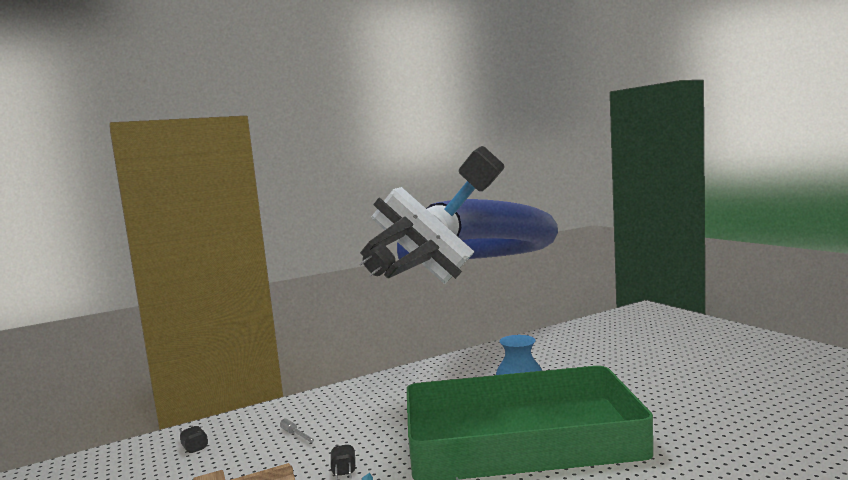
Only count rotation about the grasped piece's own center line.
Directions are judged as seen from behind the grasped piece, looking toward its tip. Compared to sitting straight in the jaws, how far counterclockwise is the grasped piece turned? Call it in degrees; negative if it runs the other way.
8

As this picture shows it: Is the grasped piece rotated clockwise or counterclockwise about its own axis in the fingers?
clockwise

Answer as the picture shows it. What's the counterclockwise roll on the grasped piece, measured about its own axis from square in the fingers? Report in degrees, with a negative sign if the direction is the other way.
-8
